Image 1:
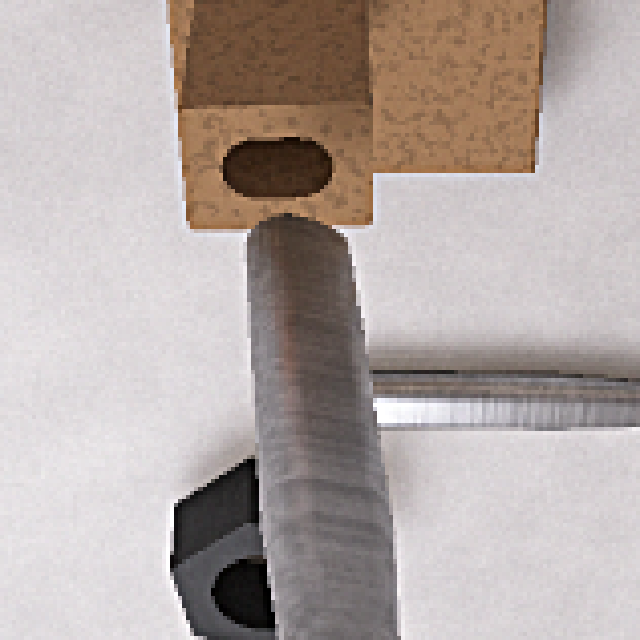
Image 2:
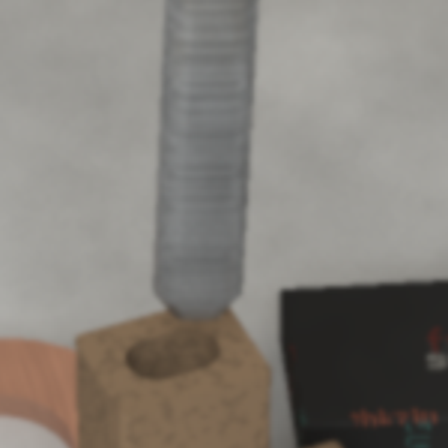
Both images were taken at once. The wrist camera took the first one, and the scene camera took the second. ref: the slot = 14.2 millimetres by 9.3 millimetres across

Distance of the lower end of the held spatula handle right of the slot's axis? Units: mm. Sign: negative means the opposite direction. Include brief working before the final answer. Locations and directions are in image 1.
Leading end at (296, 232), slot at (277, 168)
Gap along the axis ≈ 10.3 mm
Pushed straight in, it lands at (297, 188)
Its miss has a component of 20.4 px right
Scale that way ≈ 7.88 px/mm
Offset = 20.4 / 7.88 = 2.6 mm
Answer: 2.6

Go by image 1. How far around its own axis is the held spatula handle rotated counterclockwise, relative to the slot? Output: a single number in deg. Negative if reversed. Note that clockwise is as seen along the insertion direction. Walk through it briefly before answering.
Across its leading end, its midline runs from (266, 226) to (326, 239)
Matched to the slot, that would run from (265, 234) to (328, 231)
So it's rolled about 19° clockwise
Answer: -19

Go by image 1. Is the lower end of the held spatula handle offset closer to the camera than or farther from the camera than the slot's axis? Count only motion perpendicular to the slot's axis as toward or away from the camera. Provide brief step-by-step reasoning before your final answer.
Image 1: leading end at (296, 232), slot at (277, 168)
Image 2: leading end at (196, 310), slot at (172, 354)
Let g be the gap along the axis, d the offset away from image 1's camera, and s the offset to the right in image 1
s ≈ 2.6 mm
In image 1 it looks 8.0 mm out along the axis: 0.53 g + 0.85 d - 0.01 s = 8.0
In image 2 it looks 6.4 mm out along the axis: 0.75 g - 0.63 d + 0.22 s = 6.4
Solving: g = 10.3 mm, d = 3.0 mm
Answer: farther

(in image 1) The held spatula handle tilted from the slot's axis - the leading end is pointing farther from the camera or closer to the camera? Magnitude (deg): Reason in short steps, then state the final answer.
If it were straight, the held spatula handle would be seen about 35° from end-on
It's seen about 31° from end-on
Its rear end leans 35 - 31 = 4° closer to the camera, so its leading end points farther from the camera
Answer: farther, 4°
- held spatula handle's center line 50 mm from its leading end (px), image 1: (324, 495)
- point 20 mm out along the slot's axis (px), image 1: (274, 257)
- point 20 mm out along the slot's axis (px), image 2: (172, 250)
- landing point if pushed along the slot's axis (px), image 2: (196, 363)
